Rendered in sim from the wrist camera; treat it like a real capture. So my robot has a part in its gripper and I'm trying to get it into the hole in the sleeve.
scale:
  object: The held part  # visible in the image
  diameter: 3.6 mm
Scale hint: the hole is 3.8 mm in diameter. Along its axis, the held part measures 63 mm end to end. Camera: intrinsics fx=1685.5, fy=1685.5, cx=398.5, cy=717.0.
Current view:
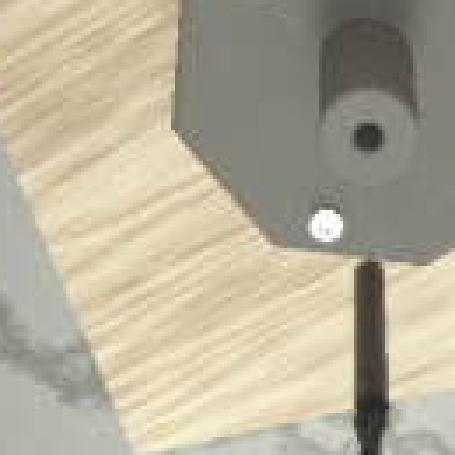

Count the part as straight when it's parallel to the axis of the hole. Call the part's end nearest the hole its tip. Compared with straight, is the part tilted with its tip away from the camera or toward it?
It's tilted with its tip away from the camera.
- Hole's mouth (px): (368, 138)
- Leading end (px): (368, 272)
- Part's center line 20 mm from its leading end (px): (370, 365)
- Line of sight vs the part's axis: 27.8°
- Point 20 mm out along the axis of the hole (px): (371, 217)
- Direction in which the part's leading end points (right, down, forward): [-0.02, -0.68, 0.74]
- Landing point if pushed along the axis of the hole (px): (364, 141)
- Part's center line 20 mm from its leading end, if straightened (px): (371, 372)
